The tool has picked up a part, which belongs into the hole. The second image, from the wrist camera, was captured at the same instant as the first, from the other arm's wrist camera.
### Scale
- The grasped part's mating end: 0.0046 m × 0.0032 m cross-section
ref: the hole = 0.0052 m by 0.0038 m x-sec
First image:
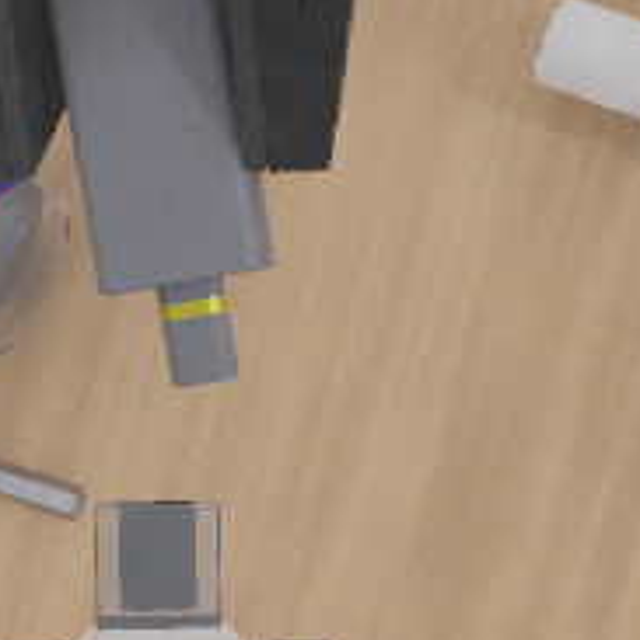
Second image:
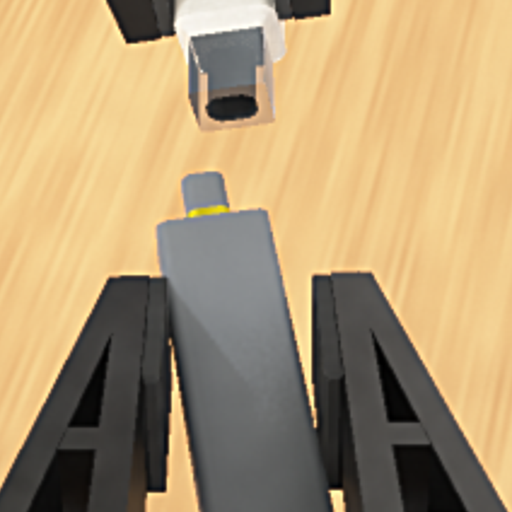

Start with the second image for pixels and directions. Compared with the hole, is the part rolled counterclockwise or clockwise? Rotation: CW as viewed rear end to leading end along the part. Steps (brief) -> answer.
Across its leading end, its midline runs from [180, 184] to [223, 178]
Matched to the hole, that would run from [180, 186] to [223, 175]
So it's rolled about 11° clockwise
Answer: Clockwise
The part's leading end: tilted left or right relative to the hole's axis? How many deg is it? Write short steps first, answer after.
Leading end at [202, 181]
30 mm back along its center line: [250, 436]
If it were straight, that would be at [202, 443]
The difference has a component of 48.0 px right
At about 10.78 px/mm, that's 48.0 / 10.78 = 4.5 mm
Its rear end leans asin(4.5 / 30) = 9° that way, so its leading end points left
Answer: Left, 9 degrees
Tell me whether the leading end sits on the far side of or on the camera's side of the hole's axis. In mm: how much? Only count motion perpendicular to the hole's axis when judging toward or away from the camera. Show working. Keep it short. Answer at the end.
The second image: leading end at [202, 181], hole at [232, 108]
The first image: leading end at [206, 383], hole at [156, 504]
Let g be the gap along the axis, d the offset away from the second image's camera, and s the offset to the right in the second image
s ≈ -3.3 mm
In the second image it looks 7.6 mm out along the axis: 0.78 g + 0.62 d + 0.01 s = 7.6
In the first image it looks 8.2 mm out along the axis: 1.0 g + 0.08 d + 0.02 s = 8.2
Solving: g = 8.1 mm, d = 2.1 mm
Answer: Far side, 2.1 mm
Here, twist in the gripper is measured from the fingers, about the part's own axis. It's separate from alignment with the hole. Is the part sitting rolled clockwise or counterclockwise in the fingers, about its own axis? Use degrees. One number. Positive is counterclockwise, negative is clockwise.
-1
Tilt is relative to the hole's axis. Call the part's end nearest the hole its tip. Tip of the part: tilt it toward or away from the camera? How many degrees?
Toward, 2°
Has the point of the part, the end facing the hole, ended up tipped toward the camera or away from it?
Away from it
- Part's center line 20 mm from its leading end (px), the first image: [156, 94]
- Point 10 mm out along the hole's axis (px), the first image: [153, 357]
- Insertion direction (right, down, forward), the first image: [0.02, 1.00, 0.05]
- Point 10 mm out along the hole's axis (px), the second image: [233, 184]
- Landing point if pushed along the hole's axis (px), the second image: [201, 120]
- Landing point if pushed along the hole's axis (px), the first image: [209, 501]
